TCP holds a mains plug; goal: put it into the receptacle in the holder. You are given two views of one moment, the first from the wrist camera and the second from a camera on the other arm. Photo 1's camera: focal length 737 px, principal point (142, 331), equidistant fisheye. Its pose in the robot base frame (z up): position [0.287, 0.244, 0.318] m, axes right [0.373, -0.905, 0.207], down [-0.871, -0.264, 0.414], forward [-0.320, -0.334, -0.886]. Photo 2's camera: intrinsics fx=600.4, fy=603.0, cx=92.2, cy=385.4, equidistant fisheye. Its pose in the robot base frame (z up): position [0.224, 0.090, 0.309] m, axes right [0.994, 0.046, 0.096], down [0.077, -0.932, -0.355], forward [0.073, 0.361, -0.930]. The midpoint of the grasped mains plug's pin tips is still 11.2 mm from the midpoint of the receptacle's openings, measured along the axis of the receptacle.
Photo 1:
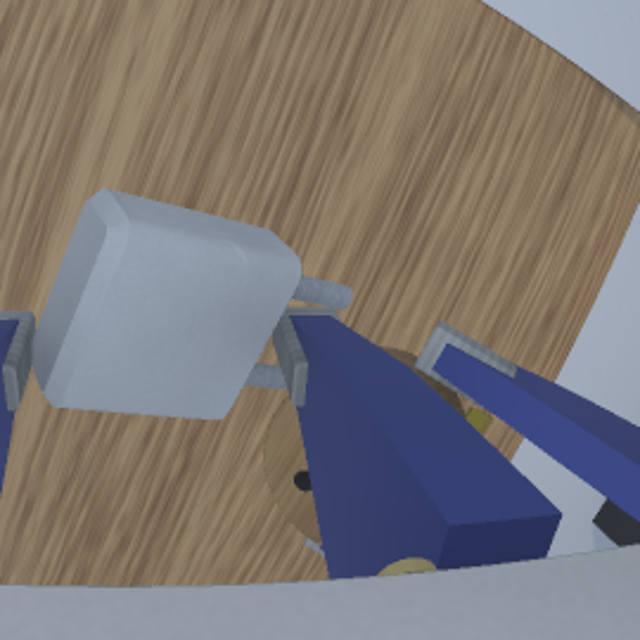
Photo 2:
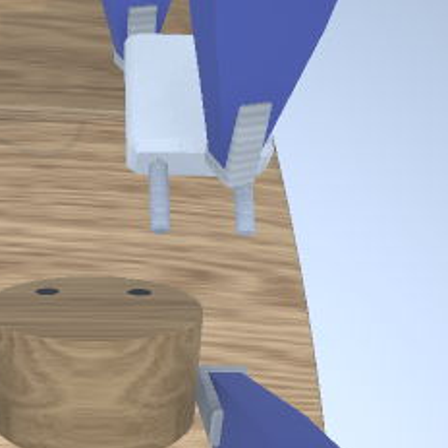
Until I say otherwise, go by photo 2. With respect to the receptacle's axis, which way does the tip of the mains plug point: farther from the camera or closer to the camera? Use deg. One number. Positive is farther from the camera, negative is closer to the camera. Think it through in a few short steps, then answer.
If it were straight, the mains plug would be seen about 80° from end-on
It's seen about 114° from end-on
Its back end leans 114 - 80 = 34° farther from the camera, so its tip points closer to the camera
Final answer: -34

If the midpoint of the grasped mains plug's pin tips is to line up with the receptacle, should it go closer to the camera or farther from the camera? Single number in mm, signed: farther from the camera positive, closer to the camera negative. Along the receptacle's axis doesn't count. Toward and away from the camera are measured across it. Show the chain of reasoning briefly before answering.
Photo 2: tip at (203, 232), receptacle at (93, 291)
Photo 1: tip at (321, 339), receptacle at (324, 447)
Let g be the gap along the axis, d the offset away from photo 2's camera, and s the offset to the right in photo 2
s ≈ 22.9 mm
In photo 2 it looks 13.5 mm out along the axis: 0.96 g + 0.27 d - 0.03 s = 13.5
In photo 1 it looks -13.8 mm across the axis (right is positive): -1.0 d - 0.08 s = -13.8
Solving: g = 11.4 mm, d = 12.0 mm
Final answer: -12.0

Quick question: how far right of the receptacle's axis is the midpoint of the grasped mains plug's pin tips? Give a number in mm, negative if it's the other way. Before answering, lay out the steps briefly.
Tip at (203, 232), receptacle at (93, 291)
Gap along the axis ≈ 11.2 mm
Pushed straight in, it lands at (200, 281)
Its miss has a component of 107.0 px right
Scale that way ≈ 4.68 px/mm
Offset = 107.0 / 4.68 = 22.9 mm
Final answer: 22.9
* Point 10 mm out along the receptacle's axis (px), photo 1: (309, 463)
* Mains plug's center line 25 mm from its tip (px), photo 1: (214, 322)
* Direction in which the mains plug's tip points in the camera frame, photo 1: [0.86, 0.12, 0.49]
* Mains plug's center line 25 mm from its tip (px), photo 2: (197, 135)
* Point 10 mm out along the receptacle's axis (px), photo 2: (93, 243)
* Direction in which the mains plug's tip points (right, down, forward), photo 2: [-0.01, 0.99, -0.16]
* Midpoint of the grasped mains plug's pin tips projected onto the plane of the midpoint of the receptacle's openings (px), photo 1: (338, 328)

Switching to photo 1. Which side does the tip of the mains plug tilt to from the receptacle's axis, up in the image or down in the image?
Down

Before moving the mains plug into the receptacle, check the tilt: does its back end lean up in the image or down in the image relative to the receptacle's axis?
Up
